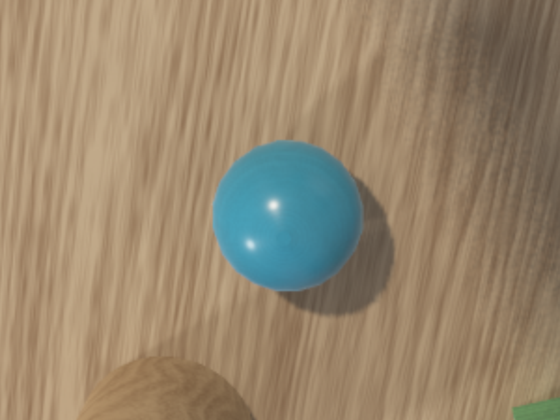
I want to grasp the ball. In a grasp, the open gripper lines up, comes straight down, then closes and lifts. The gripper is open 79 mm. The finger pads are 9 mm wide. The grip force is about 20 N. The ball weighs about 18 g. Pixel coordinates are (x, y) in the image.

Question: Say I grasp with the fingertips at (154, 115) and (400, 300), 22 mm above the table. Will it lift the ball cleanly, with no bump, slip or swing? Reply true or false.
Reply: true
